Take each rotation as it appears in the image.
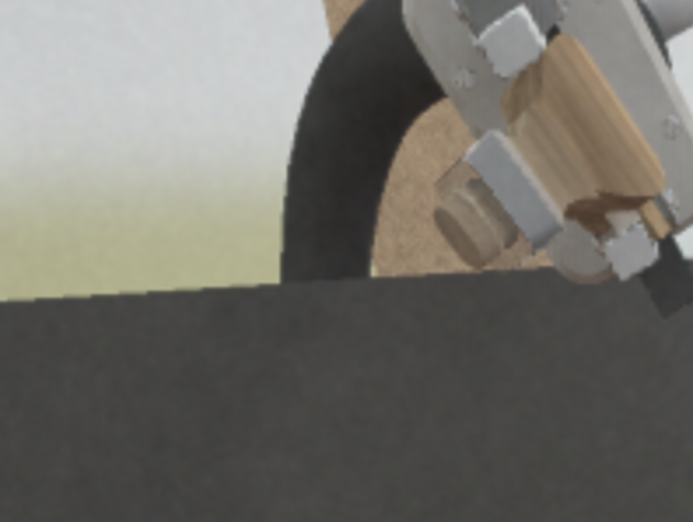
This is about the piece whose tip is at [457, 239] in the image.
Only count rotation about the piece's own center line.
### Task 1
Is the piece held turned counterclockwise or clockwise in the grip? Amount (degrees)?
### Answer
Counterclockwise, 9°
